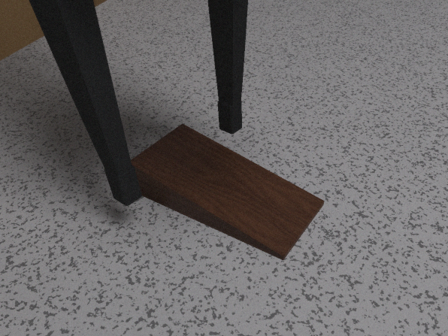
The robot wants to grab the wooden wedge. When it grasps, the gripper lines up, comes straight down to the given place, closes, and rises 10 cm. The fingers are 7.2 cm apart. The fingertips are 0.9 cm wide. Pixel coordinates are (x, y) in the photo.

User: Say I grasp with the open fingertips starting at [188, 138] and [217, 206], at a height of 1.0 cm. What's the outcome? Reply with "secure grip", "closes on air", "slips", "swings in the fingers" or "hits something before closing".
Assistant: hits something before closing
